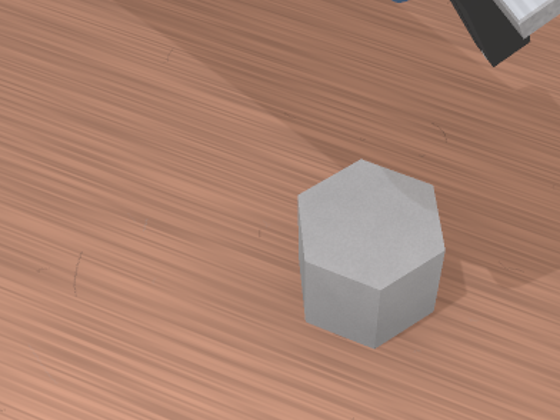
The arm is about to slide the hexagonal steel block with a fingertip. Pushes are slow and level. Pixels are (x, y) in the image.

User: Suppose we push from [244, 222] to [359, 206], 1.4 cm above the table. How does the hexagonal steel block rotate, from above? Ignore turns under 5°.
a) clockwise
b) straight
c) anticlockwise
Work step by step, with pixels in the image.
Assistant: In the image, it goes mostly right.
The center of mass is at [367, 255]. Projected to the push's height, it's at [367, 262].
The push's line passes above the center of mass.
Pushing right, above the center of mass, turns it clockwise.
Answer: a
